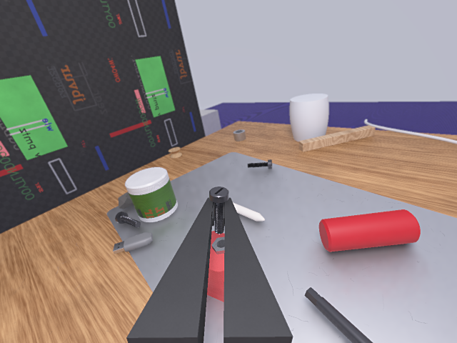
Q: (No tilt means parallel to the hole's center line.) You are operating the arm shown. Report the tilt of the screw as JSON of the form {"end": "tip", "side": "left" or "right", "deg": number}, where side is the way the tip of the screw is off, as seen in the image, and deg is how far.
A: {"end": "tip", "side": "left", "deg": 10}
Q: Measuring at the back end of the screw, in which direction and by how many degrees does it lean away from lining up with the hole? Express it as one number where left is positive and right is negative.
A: -10°
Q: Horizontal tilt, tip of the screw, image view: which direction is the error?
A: Left
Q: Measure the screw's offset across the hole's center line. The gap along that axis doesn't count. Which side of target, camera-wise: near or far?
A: Far.
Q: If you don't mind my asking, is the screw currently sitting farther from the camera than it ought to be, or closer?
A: farther
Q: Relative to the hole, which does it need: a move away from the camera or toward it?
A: toward
